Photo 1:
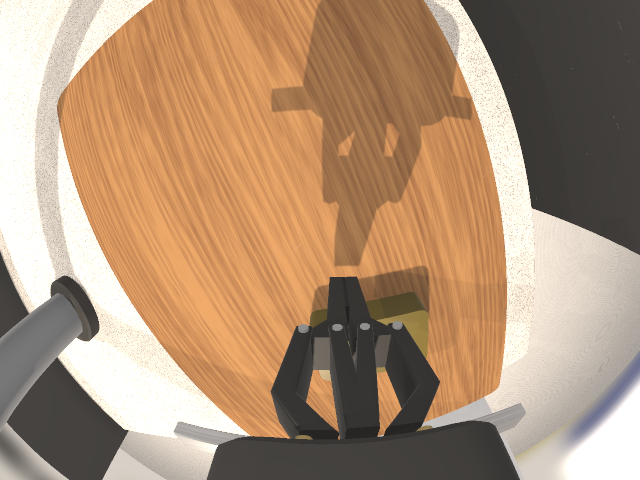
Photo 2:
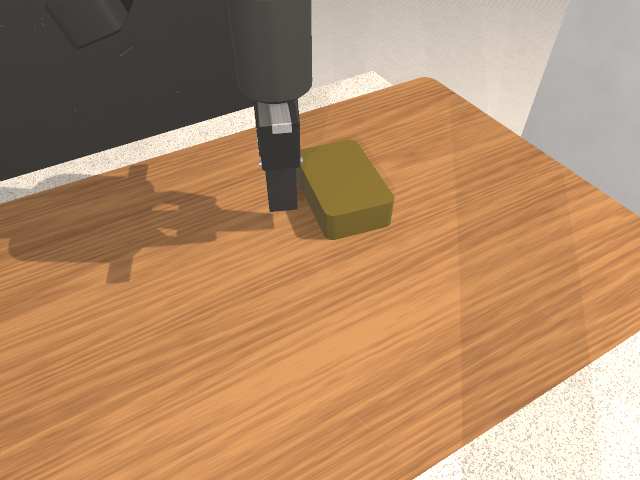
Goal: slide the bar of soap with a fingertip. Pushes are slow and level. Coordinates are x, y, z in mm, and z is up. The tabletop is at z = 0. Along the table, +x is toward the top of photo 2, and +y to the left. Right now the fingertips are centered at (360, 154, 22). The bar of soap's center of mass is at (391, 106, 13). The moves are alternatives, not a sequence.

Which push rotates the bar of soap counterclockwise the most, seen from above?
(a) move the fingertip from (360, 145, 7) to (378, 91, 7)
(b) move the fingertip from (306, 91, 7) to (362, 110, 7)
(a)
